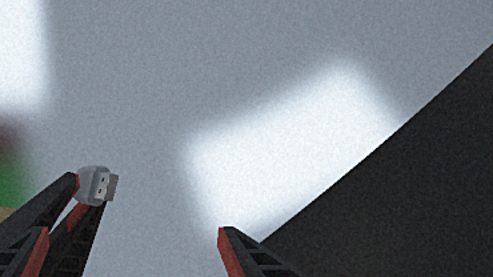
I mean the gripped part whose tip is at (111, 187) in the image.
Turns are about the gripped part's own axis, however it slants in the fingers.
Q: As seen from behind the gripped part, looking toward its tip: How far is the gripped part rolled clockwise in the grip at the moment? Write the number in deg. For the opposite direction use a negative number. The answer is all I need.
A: -4
